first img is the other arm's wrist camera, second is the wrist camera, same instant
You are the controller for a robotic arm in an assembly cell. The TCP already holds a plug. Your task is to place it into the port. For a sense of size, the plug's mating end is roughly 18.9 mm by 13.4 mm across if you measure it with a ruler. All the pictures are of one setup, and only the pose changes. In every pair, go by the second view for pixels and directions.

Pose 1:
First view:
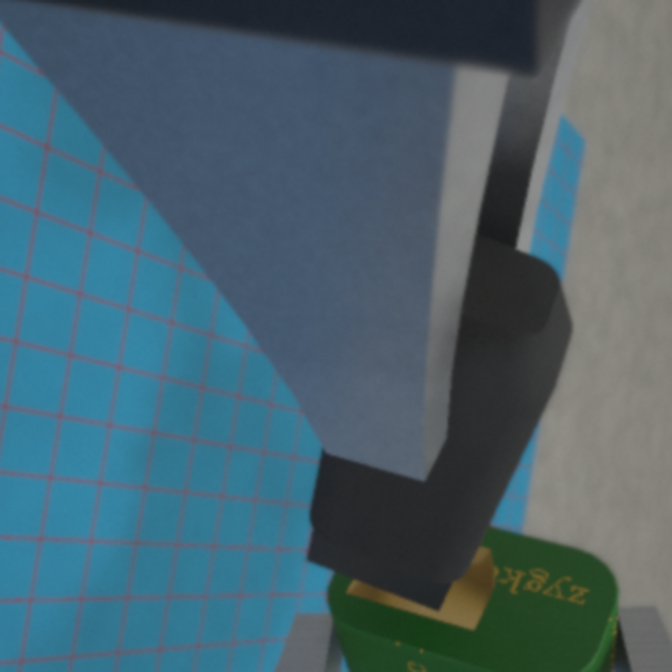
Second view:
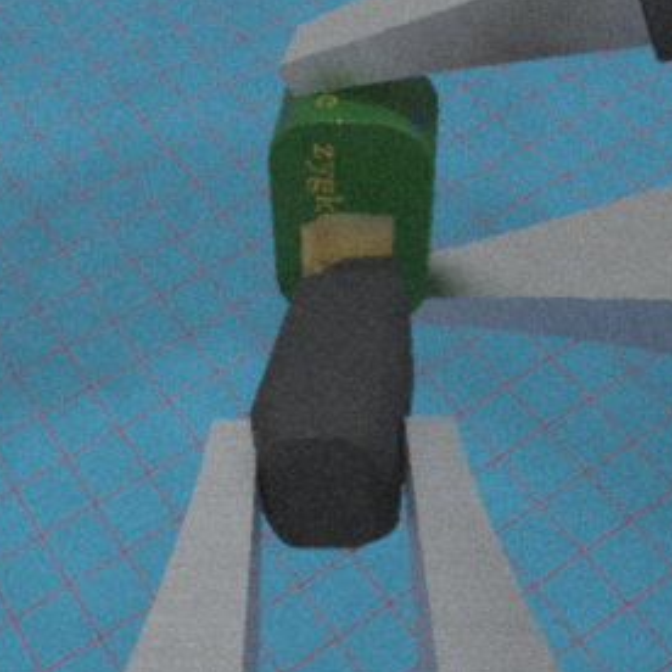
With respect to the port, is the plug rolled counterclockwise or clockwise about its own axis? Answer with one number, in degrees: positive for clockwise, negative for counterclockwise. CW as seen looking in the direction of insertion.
-7

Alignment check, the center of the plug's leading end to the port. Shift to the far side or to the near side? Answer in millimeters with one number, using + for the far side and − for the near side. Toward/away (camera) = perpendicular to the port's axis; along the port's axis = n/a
-3.8

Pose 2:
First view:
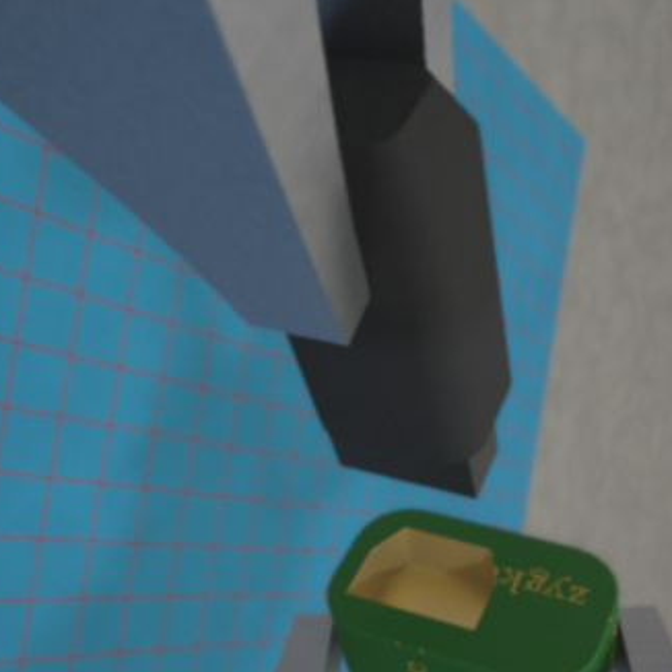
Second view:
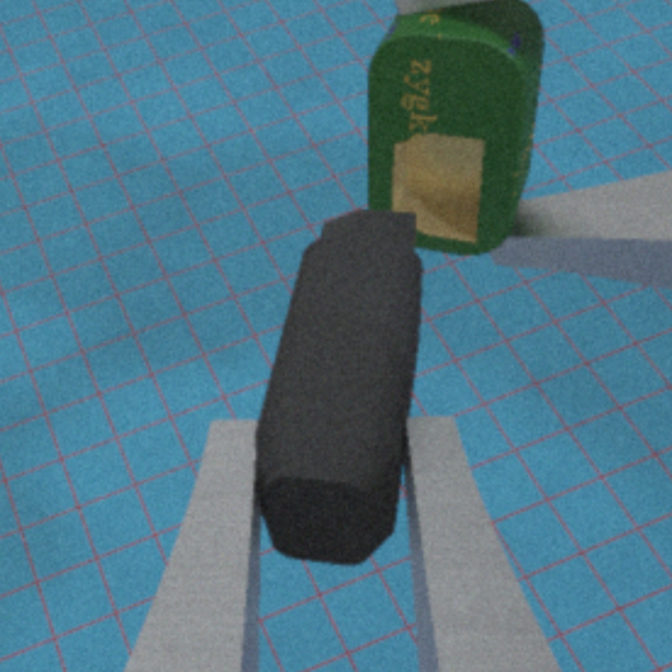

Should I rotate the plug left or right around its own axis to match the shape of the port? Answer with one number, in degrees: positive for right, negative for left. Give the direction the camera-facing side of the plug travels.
0

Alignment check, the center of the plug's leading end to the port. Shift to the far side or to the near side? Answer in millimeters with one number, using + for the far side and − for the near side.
-1.5

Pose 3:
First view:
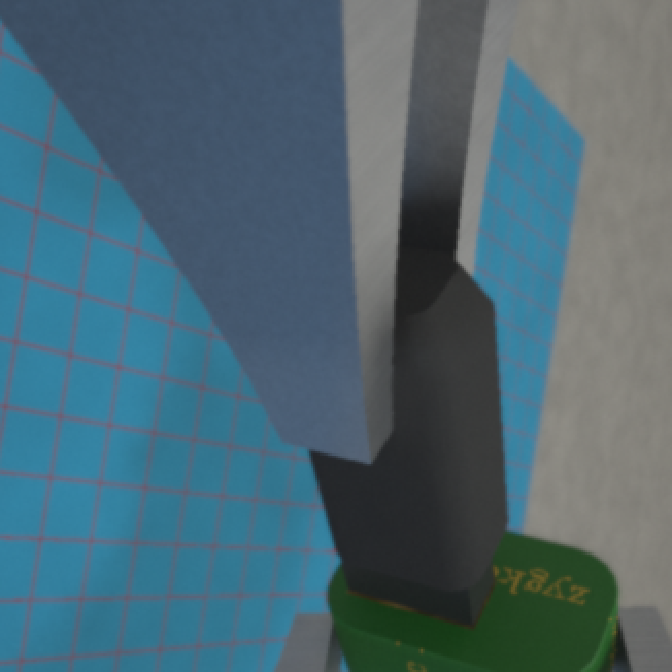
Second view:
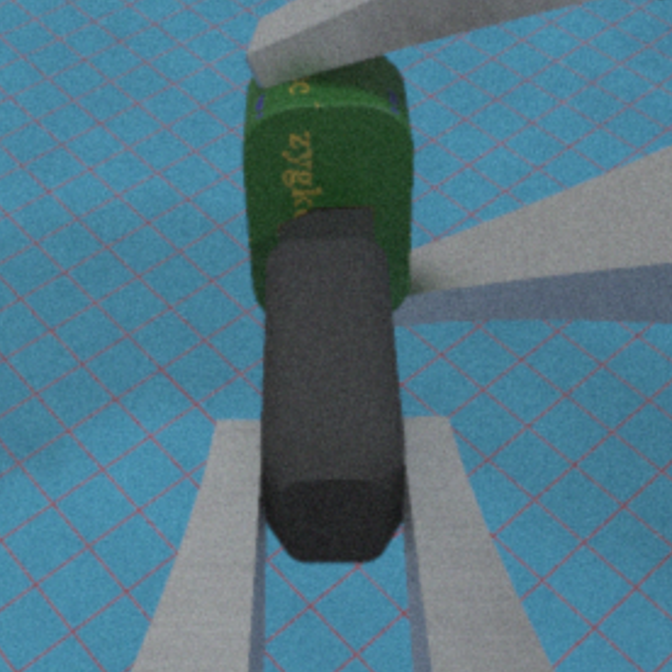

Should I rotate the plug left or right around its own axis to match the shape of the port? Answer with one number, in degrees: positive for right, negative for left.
0

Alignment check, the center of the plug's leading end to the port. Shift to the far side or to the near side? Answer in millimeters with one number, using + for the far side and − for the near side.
0.0

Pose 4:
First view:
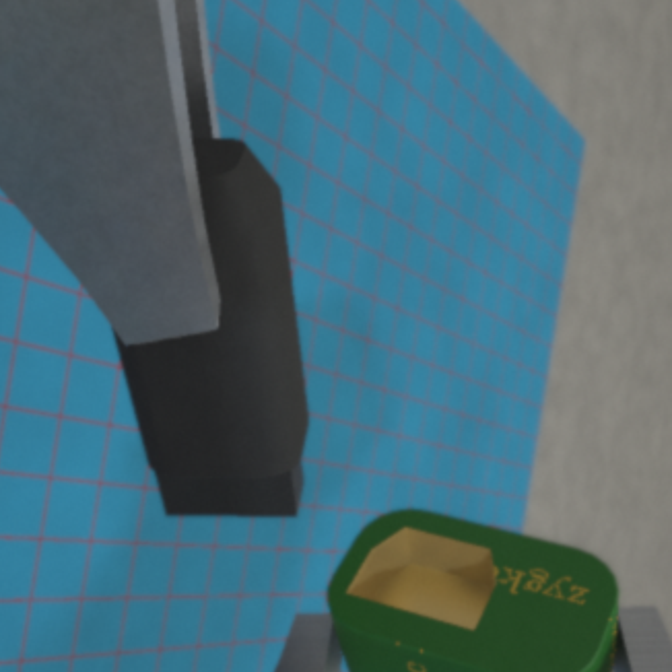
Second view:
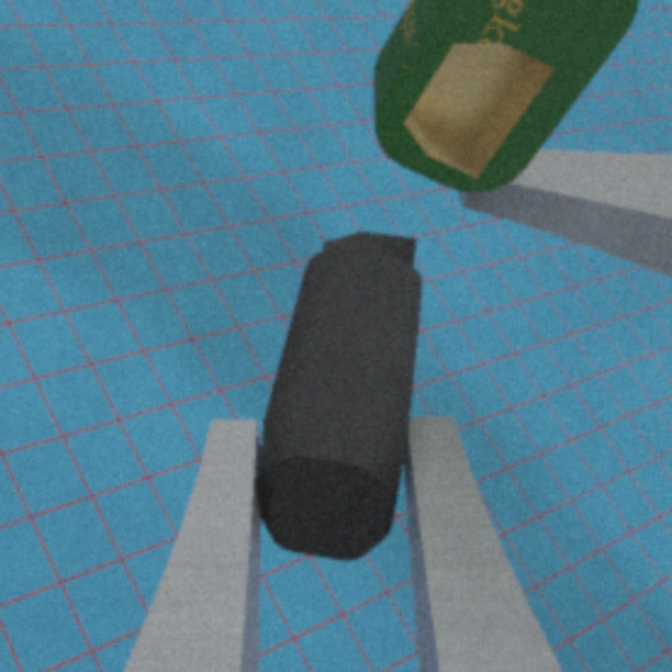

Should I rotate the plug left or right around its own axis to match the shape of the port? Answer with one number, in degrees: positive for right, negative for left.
22

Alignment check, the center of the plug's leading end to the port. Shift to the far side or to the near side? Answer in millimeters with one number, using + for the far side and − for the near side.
-24.6

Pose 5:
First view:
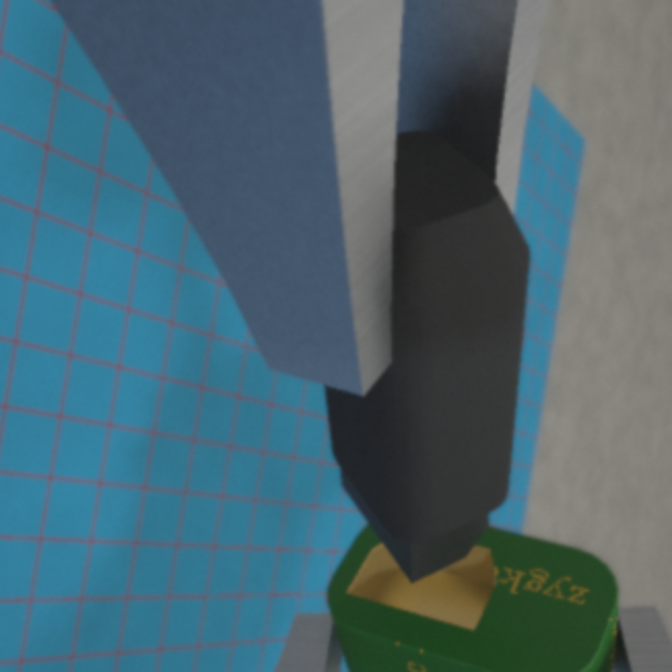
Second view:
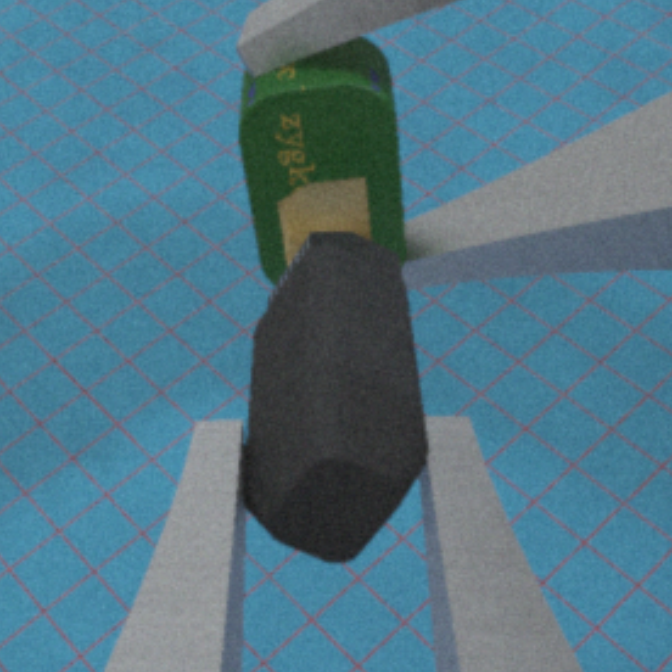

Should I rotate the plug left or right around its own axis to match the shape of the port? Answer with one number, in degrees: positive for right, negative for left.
-36

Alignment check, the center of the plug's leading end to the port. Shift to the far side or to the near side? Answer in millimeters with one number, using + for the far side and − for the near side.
0.1

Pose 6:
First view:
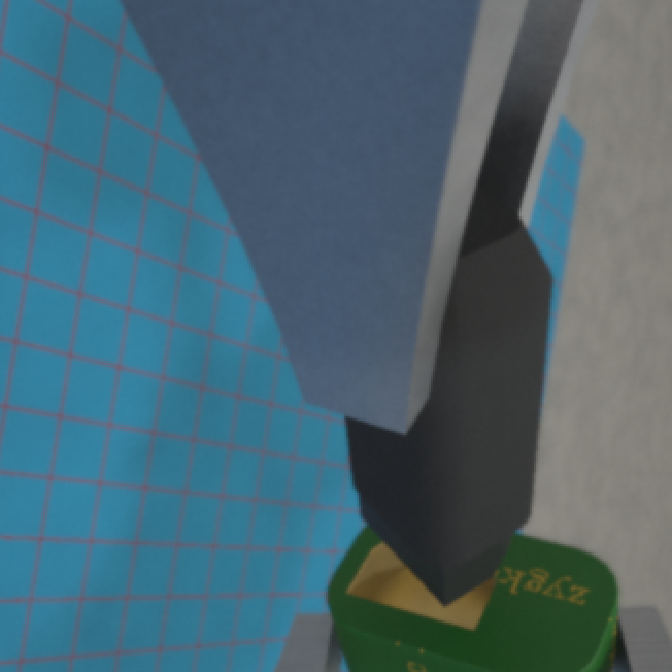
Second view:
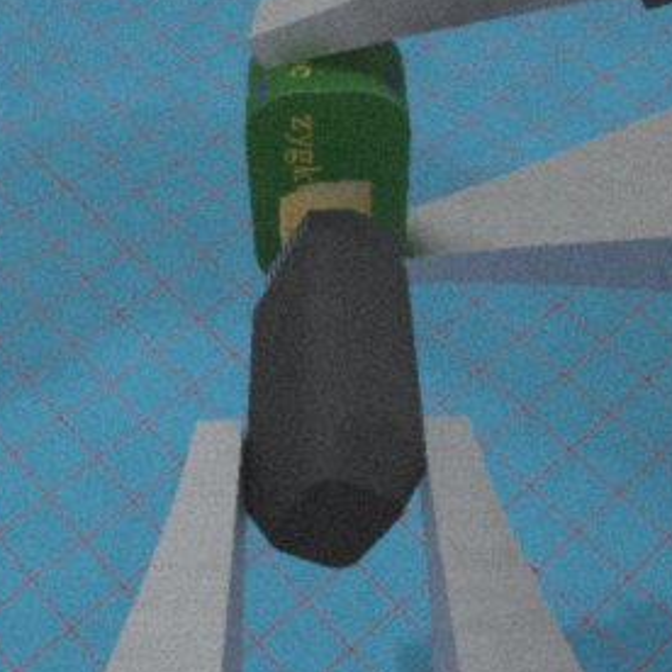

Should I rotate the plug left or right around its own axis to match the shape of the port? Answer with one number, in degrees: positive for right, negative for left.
-30

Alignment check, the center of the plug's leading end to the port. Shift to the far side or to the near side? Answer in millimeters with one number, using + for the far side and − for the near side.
2.9
